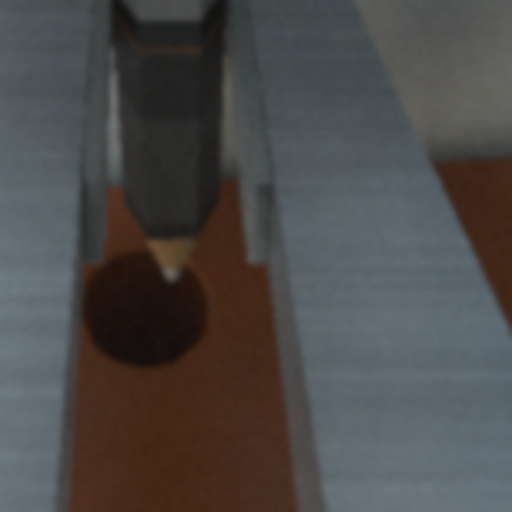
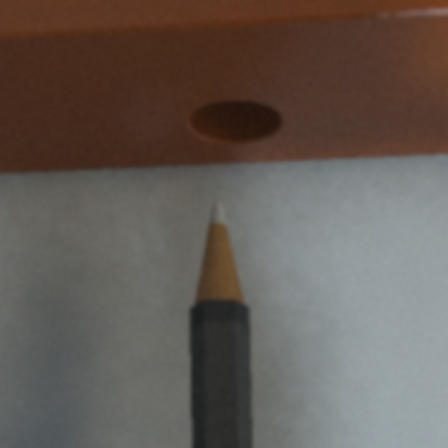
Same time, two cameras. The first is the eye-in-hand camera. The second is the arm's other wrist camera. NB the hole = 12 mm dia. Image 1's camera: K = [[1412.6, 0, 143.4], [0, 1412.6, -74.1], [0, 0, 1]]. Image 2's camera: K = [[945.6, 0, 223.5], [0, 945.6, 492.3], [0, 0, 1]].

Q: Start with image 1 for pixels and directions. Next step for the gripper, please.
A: Tilt the gripped pencil's rear end 2° farther from the camera, pivoting on its leading end. Shift the gripped pencil 2.4 mm left and 2.2 mm farther from the camera. Then slide it straight in.
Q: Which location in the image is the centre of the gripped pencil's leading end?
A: (172, 275)
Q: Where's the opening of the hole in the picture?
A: (145, 306)
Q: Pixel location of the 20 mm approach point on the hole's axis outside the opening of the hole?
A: (143, 202)
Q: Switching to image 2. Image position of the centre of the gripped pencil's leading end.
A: (217, 199)
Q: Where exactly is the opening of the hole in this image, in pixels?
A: (235, 123)
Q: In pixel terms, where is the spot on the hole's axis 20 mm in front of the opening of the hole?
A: (236, 274)
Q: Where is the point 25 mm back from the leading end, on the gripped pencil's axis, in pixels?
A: (221, 392)
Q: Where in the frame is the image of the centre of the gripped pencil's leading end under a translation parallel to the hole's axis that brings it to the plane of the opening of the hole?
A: (216, 115)
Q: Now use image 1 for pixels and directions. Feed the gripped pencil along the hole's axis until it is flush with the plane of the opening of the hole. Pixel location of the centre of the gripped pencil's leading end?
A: (171, 327)
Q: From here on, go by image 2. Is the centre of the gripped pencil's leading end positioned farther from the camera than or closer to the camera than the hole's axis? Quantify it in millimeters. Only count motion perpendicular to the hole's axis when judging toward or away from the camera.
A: Closer, 2.2 mm
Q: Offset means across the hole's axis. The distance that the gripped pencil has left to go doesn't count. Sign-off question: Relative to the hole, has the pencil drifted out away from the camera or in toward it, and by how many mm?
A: In toward the camera, 2.2 mm
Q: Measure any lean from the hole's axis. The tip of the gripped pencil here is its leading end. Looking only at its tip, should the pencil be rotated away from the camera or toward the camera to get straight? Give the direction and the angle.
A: Toward the camera, 2°
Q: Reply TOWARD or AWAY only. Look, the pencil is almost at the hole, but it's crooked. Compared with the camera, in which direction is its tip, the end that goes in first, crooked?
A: AWAY
